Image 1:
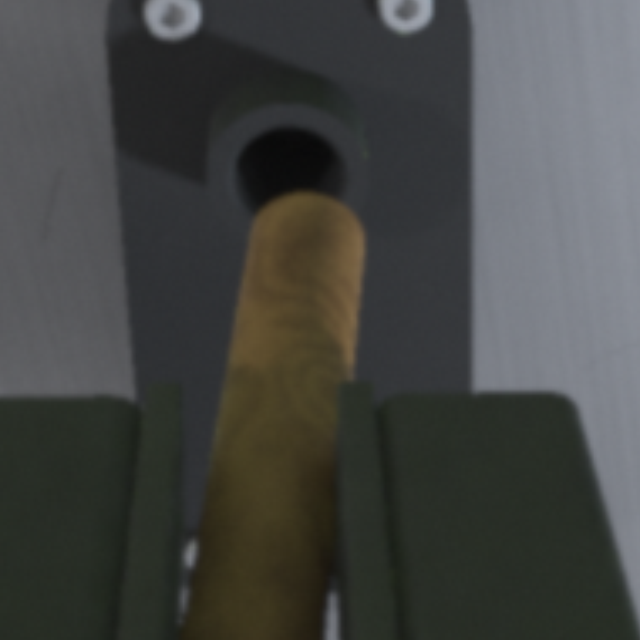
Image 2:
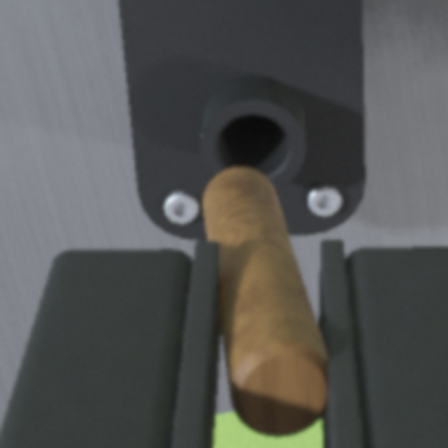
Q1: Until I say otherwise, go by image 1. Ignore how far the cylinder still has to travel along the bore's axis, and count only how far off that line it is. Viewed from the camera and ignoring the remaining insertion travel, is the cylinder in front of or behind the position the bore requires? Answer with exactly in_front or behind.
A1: in_front
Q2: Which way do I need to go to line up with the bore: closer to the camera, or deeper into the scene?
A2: Deeper into the scene.
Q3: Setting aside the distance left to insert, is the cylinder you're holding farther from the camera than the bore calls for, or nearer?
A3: Nearer
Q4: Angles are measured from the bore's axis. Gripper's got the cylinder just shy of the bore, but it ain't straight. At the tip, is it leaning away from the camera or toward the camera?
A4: Toward
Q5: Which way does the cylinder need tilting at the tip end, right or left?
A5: Left
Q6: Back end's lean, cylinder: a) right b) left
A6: b
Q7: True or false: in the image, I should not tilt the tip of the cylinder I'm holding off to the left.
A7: False
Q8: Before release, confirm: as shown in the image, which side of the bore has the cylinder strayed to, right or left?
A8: Right
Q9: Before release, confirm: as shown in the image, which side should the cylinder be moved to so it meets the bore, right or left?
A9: Left
